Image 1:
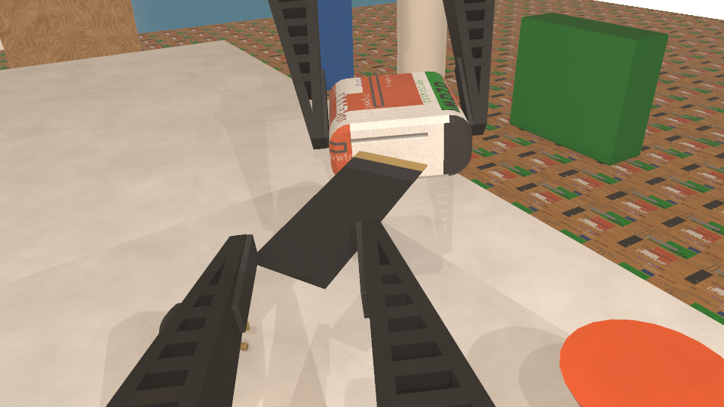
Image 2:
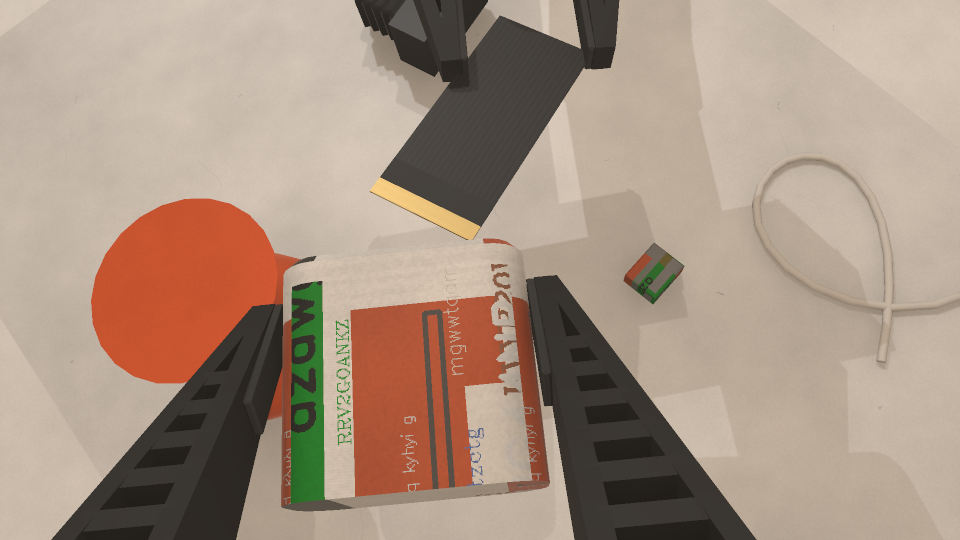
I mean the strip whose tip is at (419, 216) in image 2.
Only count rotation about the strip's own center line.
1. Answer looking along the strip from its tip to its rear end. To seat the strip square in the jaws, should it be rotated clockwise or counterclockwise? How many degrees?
Counterclockwise, 2°

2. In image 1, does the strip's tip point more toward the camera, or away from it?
Away

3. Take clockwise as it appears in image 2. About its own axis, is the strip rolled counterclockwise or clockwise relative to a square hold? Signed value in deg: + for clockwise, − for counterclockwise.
2

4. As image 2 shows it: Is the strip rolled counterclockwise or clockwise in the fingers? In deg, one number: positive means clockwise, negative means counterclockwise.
2
